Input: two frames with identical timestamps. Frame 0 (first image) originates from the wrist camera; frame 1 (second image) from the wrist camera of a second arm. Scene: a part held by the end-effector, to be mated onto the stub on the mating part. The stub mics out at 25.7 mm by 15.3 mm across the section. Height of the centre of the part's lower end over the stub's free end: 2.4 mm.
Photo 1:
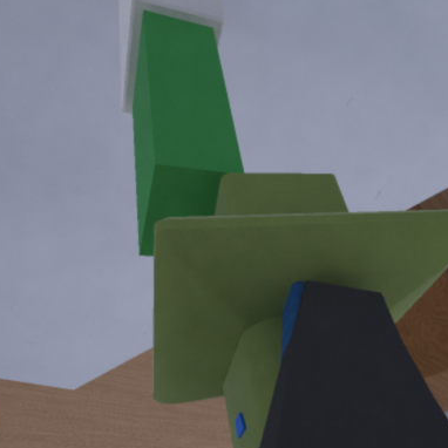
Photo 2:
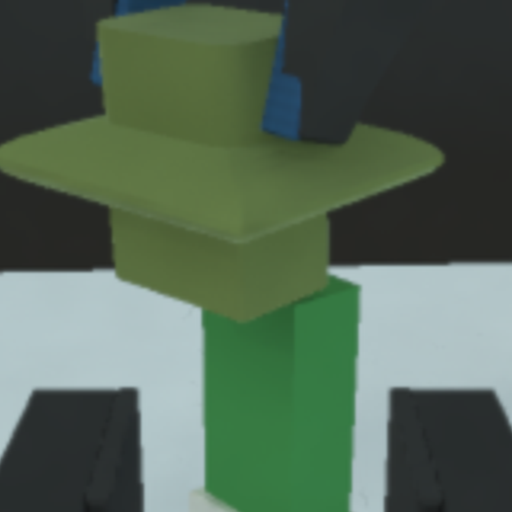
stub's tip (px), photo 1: [188, 218]
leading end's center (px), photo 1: [264, 228]
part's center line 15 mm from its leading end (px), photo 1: [281, 292]
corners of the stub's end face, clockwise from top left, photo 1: [155, 163], [244, 174], [212, 258], [139, 255]
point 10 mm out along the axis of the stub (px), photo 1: [193, 260]
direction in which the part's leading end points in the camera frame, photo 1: [-0.25, -0.84, 0.49]
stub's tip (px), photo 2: [279, 275]
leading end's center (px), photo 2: [220, 282]
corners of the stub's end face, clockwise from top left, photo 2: [201, 265], [266, 248], [360, 285], [295, 305]
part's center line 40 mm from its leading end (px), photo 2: [208, 36]
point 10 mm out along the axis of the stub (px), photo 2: [280, 220]
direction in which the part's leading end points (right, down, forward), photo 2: [0.02, 0.87, 0.49]
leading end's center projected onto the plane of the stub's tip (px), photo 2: [220, 295]
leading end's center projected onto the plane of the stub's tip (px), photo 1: [261, 219]

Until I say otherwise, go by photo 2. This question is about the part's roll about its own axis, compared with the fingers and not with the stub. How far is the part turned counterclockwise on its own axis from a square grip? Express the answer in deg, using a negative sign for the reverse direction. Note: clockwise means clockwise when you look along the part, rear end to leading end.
0

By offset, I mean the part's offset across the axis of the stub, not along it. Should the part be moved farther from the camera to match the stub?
Yes

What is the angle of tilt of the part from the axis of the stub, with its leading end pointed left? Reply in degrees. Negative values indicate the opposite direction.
-2

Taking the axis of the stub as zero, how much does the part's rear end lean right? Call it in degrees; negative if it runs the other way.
-2

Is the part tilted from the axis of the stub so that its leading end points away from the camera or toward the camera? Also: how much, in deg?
away, 1 degree

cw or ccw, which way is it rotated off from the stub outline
ccw

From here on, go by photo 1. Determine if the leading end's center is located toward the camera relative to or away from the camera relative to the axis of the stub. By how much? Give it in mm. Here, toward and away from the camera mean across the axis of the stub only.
away, 3.7 mm

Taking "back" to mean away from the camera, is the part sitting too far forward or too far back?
too far back
